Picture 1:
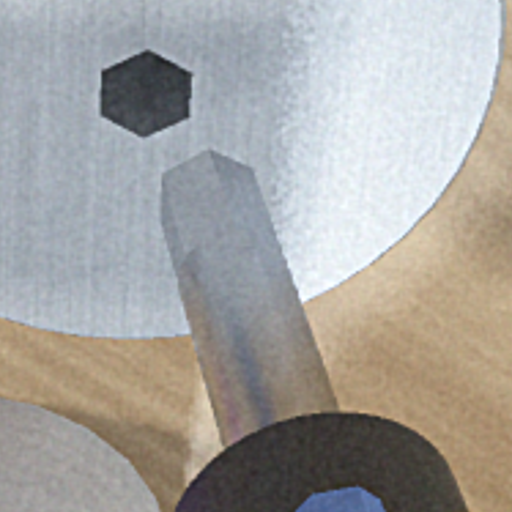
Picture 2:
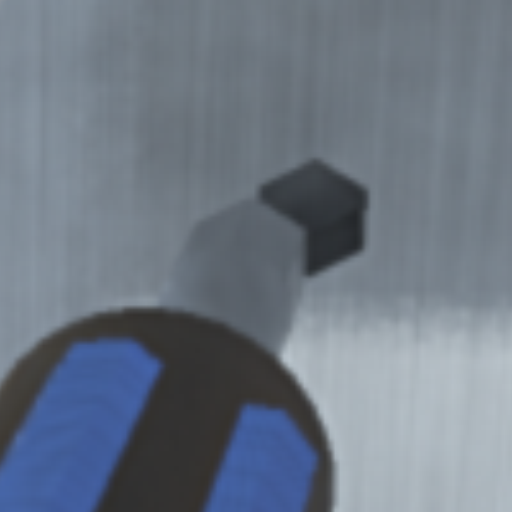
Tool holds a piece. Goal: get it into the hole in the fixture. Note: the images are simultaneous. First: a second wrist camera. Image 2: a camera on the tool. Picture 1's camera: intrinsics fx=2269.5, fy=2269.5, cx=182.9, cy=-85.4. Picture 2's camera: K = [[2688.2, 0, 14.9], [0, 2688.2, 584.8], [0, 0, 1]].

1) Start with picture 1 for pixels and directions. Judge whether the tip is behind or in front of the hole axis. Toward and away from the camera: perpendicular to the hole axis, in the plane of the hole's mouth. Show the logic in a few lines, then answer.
Picture 1: tip at [204, 189], hole at [145, 94]
Picture 2: tip at [250, 255], hole at [312, 218]
Let g be the gap along the axis, d the offset away from picture 1's camera, and s the offset to the right in picture 1
s ≈ 3.8 mm
In picture 1 it looks 6.6 mm out along the axis: 0.53 g + 0.85 d - 0.02 s = 6.6
In picture 2 it looks 1.7 mm out along the axis: 0.29 g - 0.96 d - 0.05 s = 1.7
Solving: g = 10.6 mm, d = 1.2 mm
Answer: Behind

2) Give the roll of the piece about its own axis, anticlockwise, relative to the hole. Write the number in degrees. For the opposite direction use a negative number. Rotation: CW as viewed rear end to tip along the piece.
+1

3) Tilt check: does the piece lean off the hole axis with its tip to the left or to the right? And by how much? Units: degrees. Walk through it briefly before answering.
Tip at [204, 189]
30 mm back along its center line: [299, 484]
If it were straight, that would be at [227, 490]
The difference has a component of 72.5 px to the right
At about 17.68 px/mm, that's 72.5 / 17.68 = 4.1 mm
Its rear end leans asin(4.1 / 30) = 8° that way, so its tip points to the left
Answer: 8 deg left

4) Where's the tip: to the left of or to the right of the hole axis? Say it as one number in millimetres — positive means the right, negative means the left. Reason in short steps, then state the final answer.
Tip at [204, 189], hole at [145, 94]
Gap along the axis ≈ 10.7 mm
Pushed straight in, it lands at [198, 106]
Its miss has a component of 52.0 px to the right
Scale that way ≈ 13.84 px/mm
Offset = 52.0 / 13.84 = 3.8 mm
Answer: +3.8
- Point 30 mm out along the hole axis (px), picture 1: [155, 356]
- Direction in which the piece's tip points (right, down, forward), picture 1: [-0.17, -0.45, 0.88]
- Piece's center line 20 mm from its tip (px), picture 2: [198, 375]
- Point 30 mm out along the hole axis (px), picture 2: [329, 391]
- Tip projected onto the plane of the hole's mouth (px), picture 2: [249, 201]
